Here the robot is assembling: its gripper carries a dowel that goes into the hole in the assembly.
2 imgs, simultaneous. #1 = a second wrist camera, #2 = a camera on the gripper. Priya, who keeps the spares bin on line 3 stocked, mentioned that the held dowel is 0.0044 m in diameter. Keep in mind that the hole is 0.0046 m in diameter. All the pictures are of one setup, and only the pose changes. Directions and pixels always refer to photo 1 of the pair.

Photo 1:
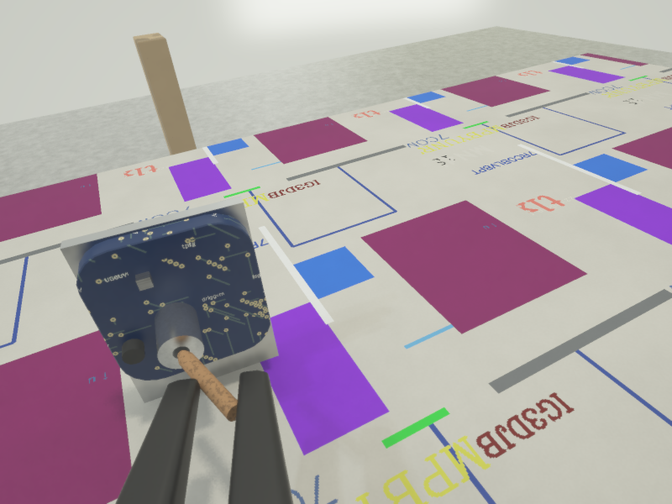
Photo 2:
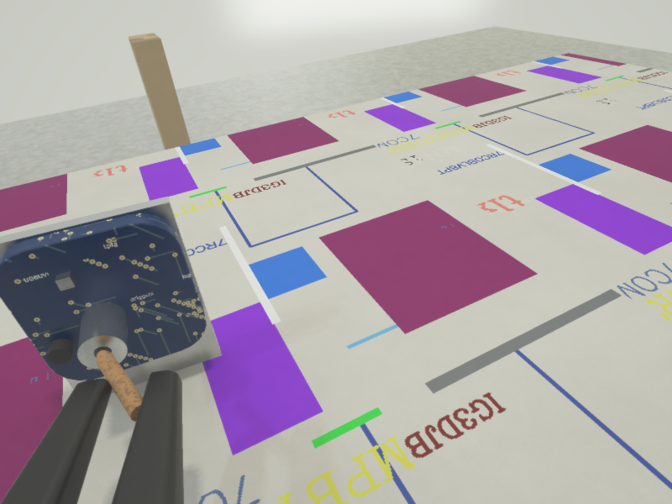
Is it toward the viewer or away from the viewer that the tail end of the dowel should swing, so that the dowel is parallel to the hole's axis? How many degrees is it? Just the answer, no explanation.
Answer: away, 8°
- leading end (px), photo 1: (182, 354)
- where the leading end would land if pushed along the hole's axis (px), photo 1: (181, 348)
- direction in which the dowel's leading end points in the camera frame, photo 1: [-0.67, -0.32, 0.67]

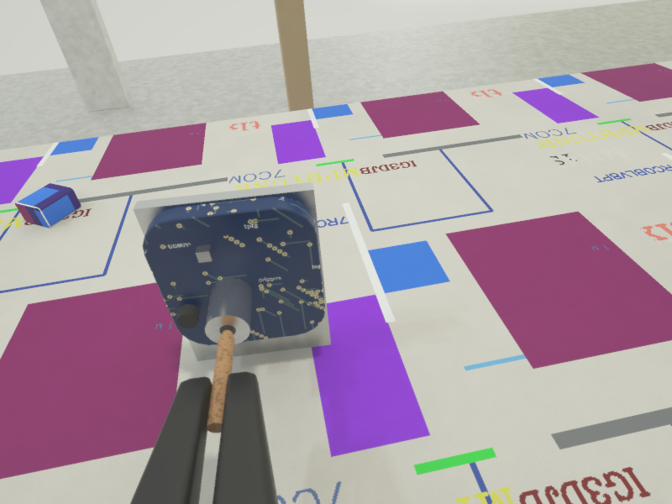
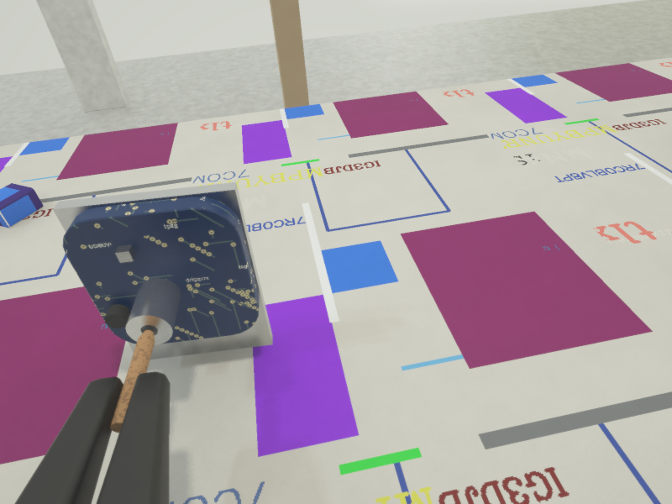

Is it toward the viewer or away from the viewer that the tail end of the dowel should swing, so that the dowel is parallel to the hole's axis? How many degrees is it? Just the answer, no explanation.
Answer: 0°
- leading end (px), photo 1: (227, 333)
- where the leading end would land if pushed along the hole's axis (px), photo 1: (227, 330)
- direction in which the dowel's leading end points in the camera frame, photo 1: [-0.10, -0.62, 0.77]

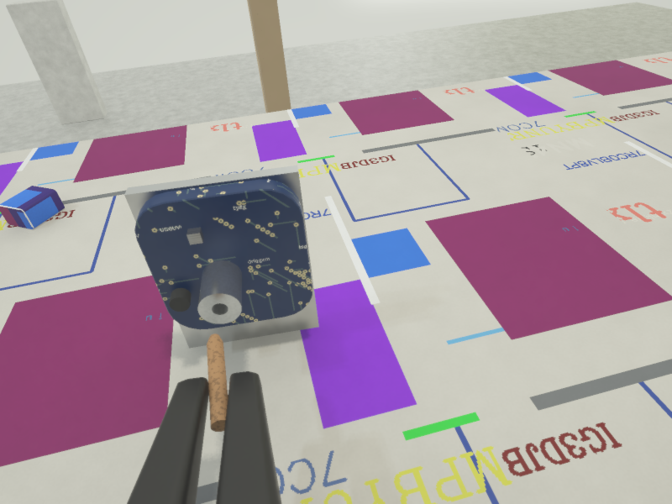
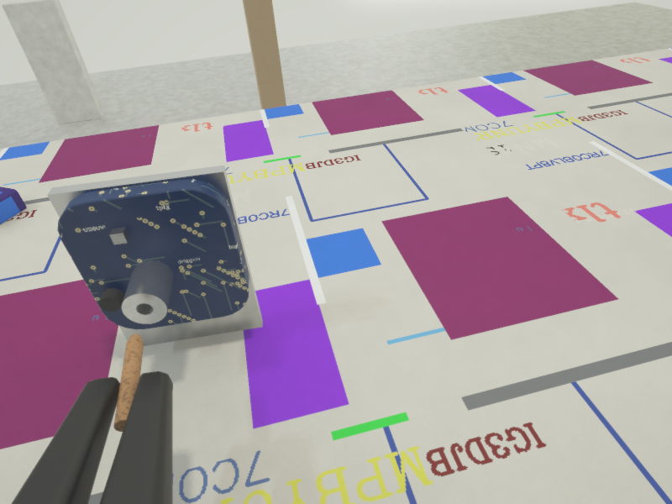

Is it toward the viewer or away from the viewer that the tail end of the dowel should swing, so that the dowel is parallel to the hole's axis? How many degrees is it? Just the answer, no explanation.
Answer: away, 3°
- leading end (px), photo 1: (214, 337)
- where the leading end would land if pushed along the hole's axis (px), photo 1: (216, 314)
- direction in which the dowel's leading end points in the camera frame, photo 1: [-0.26, -0.56, 0.78]
